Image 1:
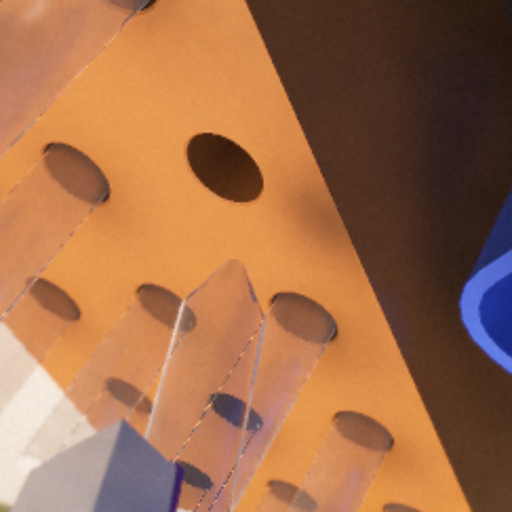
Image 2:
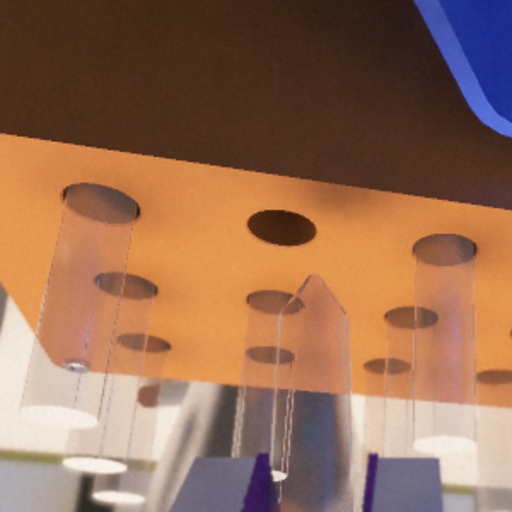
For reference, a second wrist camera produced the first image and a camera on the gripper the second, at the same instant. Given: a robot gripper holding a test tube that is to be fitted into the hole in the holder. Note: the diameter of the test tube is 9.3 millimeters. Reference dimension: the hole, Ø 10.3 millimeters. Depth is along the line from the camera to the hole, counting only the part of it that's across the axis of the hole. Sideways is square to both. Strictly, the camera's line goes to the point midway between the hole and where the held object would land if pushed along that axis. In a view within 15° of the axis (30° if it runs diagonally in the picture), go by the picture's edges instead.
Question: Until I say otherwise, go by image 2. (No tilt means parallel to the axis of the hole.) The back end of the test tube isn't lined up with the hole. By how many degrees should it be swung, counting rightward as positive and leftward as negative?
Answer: -2°
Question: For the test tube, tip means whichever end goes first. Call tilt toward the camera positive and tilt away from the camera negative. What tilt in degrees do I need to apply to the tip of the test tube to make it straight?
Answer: +20°
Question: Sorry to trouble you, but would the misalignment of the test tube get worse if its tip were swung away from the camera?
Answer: Yes
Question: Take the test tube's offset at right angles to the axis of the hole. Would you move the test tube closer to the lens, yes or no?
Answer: No
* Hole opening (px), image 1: x=223, y=170
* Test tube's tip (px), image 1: x=234, y=266
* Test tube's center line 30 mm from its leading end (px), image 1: x=183, y=486
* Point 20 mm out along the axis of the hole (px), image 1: x=135, y=289
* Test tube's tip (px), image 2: x=314, y=280
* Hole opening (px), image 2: x=282, y=230
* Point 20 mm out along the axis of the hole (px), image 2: x=270, y=351
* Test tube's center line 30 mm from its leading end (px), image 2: x=312, y=456
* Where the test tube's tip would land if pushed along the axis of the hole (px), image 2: x=319, y=215
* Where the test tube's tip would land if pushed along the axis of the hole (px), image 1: x=276, y=204
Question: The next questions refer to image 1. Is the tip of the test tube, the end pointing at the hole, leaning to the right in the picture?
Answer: No
